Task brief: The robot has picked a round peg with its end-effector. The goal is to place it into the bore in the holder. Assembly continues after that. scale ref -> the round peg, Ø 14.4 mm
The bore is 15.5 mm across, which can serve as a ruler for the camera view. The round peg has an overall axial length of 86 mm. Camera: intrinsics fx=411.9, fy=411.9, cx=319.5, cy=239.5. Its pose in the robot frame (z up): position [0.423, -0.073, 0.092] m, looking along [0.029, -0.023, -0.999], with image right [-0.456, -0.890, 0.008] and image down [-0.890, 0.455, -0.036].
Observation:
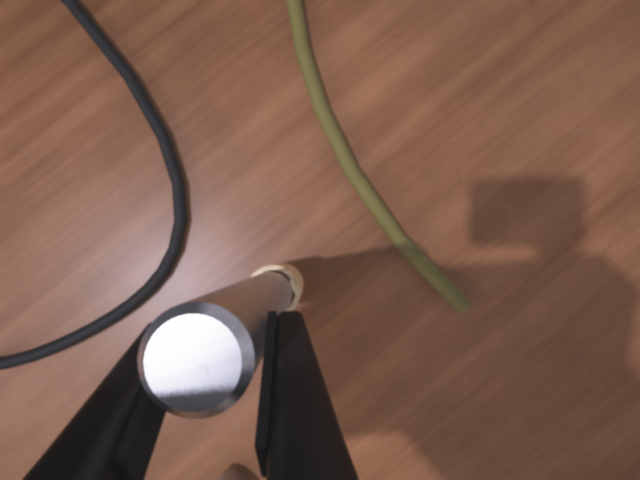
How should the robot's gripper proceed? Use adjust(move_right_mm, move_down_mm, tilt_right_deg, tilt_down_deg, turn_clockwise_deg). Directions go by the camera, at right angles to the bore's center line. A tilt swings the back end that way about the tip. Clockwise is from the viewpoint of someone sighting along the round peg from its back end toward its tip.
adjust(0.0, 0.3, 0, 0, 0)
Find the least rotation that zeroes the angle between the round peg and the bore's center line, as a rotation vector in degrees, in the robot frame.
[0, 0, 0]
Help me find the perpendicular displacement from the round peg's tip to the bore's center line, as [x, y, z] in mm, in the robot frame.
[-0.3, 0.1, 0.0]
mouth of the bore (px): (272, 292)
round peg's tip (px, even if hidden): (270, 293)
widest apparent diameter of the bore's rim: 45 px
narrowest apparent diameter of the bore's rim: 44 px
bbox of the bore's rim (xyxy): [250, 270, 295, 314]
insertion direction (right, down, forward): [-0.01, 0.04, 1.00]
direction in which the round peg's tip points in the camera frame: [-0.01, 0.03, 1.00]
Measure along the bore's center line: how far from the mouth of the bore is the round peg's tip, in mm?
Unclear from nearly end-on: about 0 to 14 mm. A side view would settle it.
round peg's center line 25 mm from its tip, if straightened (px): (259, 301)
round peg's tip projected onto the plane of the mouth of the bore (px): (272, 291)
